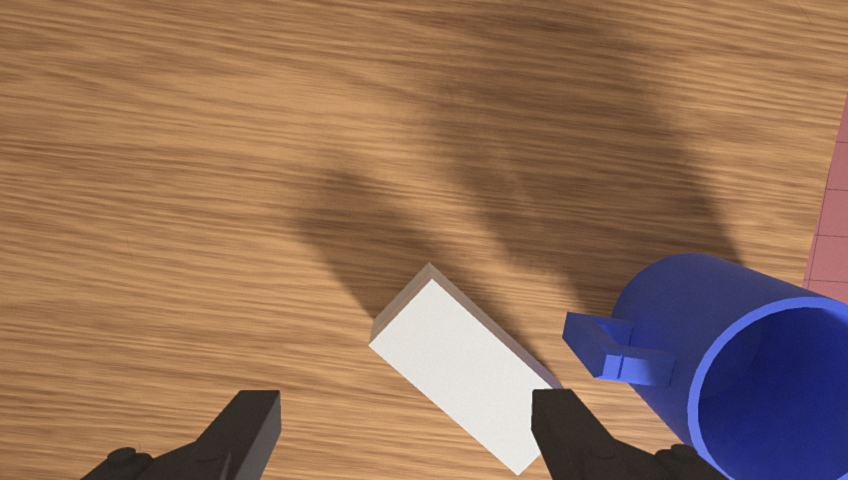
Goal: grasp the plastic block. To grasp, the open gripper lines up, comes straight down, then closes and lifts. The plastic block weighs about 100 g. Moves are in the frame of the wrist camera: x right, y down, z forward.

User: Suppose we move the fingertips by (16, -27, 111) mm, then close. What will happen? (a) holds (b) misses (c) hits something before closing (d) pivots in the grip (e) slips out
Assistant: e

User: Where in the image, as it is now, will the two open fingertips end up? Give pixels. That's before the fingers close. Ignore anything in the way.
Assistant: (381, 272) and (519, 272)

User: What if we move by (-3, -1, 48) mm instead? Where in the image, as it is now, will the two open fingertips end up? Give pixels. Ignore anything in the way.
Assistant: (309, 364) and (495, 364)

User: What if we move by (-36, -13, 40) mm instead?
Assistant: (196, 329) and (391, 329)
